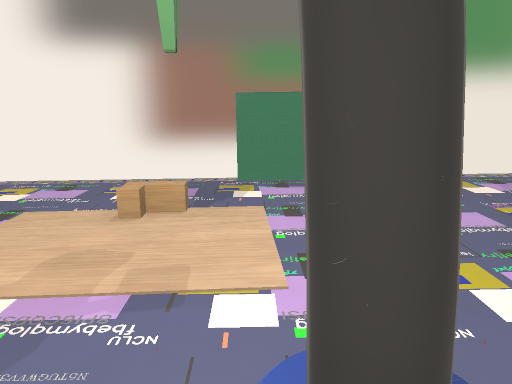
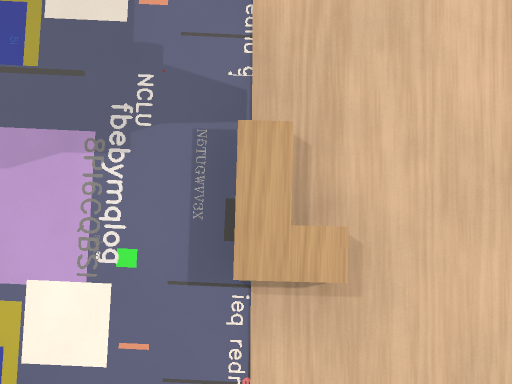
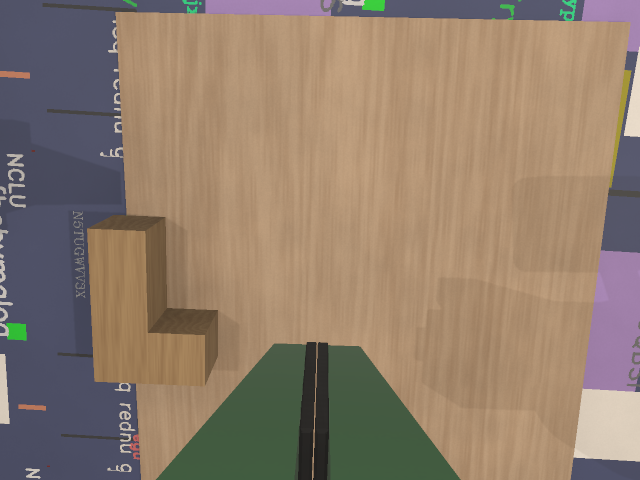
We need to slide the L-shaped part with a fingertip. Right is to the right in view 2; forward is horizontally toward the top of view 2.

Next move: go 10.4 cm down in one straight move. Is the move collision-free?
Yes
